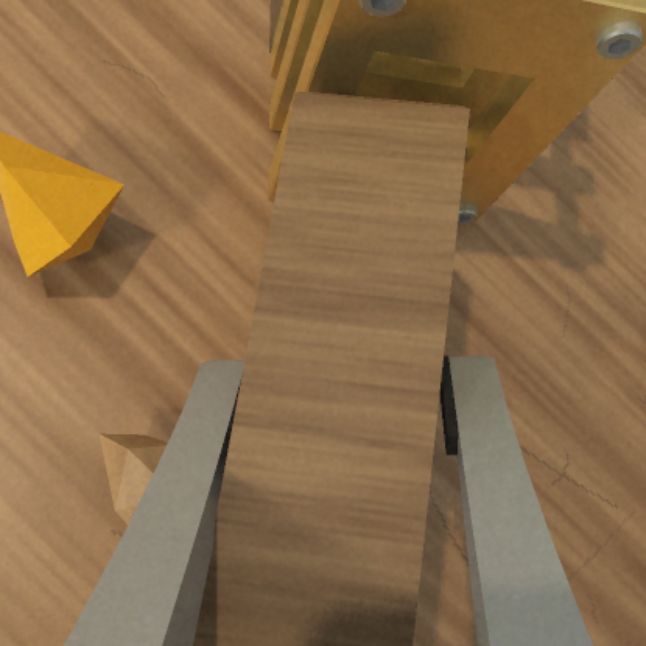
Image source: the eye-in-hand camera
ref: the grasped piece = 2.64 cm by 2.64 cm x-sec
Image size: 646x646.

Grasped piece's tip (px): (383, 140)

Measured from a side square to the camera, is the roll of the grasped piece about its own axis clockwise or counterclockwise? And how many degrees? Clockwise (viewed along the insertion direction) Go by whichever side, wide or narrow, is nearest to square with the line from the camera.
Counterclockwise, 5°
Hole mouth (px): (426, 113)
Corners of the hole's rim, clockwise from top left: (374, 50), (535, 78), (467, 162), (332, 144)

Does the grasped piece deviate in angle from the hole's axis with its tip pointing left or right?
Right

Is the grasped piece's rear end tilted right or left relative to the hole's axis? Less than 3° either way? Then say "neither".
Left

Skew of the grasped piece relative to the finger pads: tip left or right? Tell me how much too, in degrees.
Right, 8°

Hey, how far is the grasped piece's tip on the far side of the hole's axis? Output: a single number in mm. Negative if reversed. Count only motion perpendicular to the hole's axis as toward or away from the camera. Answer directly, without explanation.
-2.8
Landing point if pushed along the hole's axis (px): (382, 106)

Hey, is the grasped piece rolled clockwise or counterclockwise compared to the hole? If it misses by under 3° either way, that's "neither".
Counterclockwise

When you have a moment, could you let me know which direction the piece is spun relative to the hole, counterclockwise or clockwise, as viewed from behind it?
Counterclockwise
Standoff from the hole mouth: 6.6 mm
